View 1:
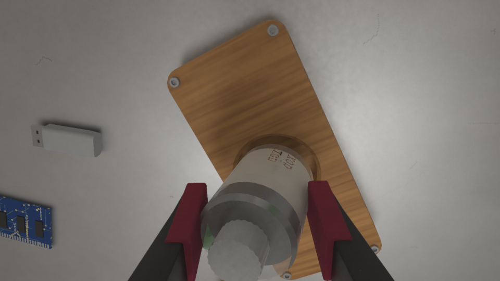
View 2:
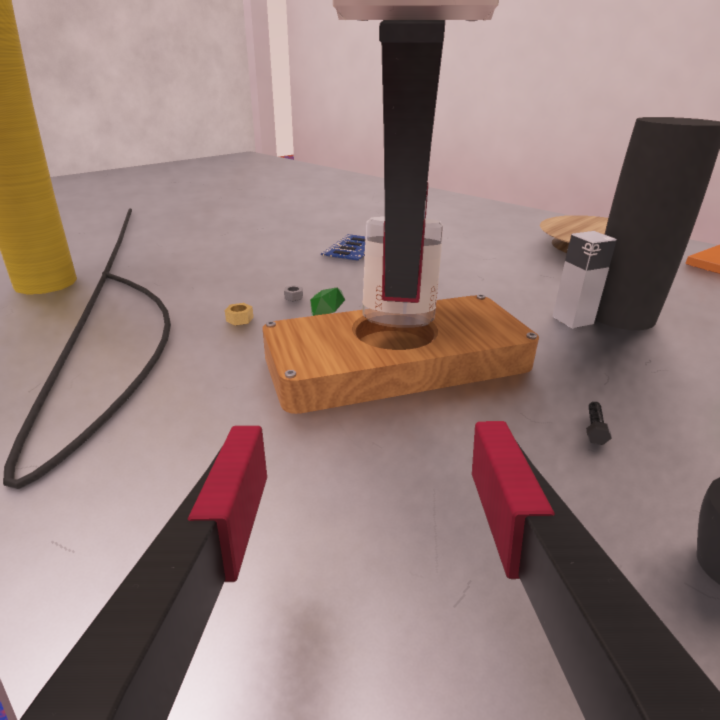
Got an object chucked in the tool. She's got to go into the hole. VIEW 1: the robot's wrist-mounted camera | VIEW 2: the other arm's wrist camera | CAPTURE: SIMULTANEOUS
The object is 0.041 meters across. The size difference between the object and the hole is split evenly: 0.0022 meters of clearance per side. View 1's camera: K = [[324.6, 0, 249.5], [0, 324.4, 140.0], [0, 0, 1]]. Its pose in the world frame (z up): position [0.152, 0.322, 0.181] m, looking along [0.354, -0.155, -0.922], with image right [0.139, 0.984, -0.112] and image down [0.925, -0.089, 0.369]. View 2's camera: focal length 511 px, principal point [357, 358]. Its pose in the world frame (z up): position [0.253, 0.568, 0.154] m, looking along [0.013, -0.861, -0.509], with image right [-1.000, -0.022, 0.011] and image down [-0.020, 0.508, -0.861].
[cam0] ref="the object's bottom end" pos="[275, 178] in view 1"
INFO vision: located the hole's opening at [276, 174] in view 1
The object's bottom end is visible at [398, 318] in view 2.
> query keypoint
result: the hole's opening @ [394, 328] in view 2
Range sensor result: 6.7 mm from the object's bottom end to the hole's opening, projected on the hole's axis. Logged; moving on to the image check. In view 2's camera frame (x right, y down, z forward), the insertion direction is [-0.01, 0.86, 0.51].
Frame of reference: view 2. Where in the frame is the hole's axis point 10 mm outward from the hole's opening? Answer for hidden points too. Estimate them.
[395, 313]
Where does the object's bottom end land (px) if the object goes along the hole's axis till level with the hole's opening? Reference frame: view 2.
[397, 328]
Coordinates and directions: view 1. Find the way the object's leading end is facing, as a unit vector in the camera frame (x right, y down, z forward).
[0.29, -0.36, 0.89]
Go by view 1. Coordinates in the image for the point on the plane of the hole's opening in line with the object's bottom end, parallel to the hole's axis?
[276, 172]
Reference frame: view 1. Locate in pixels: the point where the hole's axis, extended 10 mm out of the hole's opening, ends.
[275, 183]
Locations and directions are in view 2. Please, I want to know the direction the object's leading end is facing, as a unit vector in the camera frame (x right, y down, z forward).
[-0.04, 0.94, 0.34]
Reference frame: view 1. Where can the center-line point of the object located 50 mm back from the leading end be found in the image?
[247, 235]
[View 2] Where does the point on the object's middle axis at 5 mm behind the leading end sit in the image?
[398, 309]
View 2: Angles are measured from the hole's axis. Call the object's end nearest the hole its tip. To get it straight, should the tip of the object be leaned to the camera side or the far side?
Lean it 11° to the far side.
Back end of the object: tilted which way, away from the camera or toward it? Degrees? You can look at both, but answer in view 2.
Away from the camera, 11°
